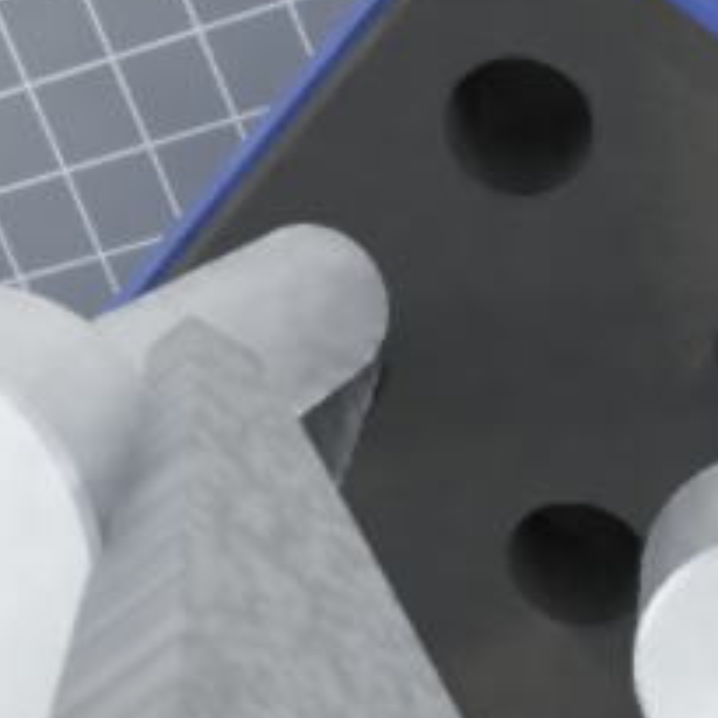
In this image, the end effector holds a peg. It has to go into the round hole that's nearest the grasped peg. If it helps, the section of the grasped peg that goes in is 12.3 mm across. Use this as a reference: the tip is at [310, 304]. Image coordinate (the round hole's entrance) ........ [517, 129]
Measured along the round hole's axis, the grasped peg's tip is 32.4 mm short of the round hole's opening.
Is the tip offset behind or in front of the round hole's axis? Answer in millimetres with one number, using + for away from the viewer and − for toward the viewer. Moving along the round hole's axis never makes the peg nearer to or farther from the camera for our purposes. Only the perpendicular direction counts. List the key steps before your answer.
Tip at [310, 304], round hole at [517, 129]
Gap along the axis ≈ 32.4 mm
Pushed straight in, it lands at [379, 149]
Its miss has a component of 67.1 px away from the viewer
Scale that way ≈ 10.26 px/mm
Offset = 67.1 / 10.26 = 6.5 mm
=> 6.5

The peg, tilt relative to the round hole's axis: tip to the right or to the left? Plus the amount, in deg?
Right, 11 degrees

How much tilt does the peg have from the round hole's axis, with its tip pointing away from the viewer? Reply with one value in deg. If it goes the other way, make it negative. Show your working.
Tip at [310, 304]
50 mm back along its center line: [25, 480]
If it were straight, that would be at [131, 701]
The difference has a component of 139.2 px toward the viewer
At about 15.14 px/mm, that's 139.2 / 15.14 = 9.2 mm
Its back end leans asin(9.2 / 50) = 11° that way, so its tip points away from the viewer
=> 11

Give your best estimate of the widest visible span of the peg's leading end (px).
164 px

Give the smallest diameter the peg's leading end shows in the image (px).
148 px

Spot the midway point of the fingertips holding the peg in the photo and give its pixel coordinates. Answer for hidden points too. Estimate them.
[73, 449]

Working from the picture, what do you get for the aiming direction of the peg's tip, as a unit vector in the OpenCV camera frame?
[0.42, -0.02, 0.91]

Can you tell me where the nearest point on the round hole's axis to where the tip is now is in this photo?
[471, 285]
